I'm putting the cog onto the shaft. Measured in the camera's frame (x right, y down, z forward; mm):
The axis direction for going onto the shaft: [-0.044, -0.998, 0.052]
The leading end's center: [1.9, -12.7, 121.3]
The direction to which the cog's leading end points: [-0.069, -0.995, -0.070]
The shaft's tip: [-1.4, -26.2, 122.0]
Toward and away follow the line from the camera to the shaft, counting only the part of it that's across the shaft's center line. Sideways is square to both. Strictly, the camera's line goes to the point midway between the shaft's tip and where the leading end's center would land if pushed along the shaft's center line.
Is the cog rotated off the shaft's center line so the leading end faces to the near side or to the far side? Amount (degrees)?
7.0° to the near side
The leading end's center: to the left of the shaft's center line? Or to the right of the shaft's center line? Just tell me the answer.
Right
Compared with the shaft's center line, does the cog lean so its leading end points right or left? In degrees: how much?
1.4° left
